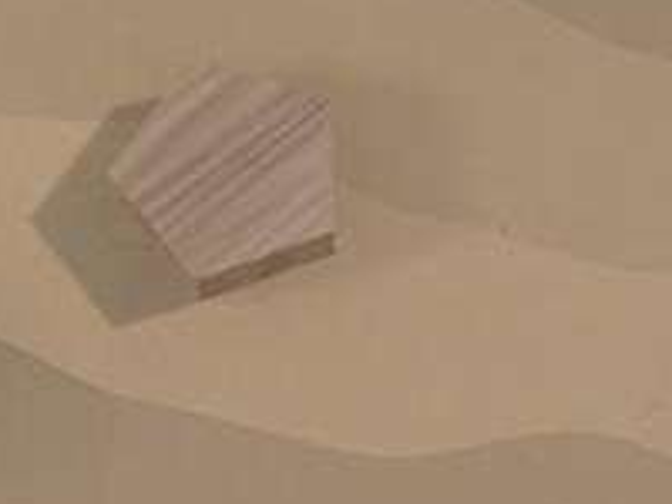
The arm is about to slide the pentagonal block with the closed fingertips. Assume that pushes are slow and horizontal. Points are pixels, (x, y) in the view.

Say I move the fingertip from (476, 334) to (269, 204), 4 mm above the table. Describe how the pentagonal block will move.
It slides along with almost no turn.
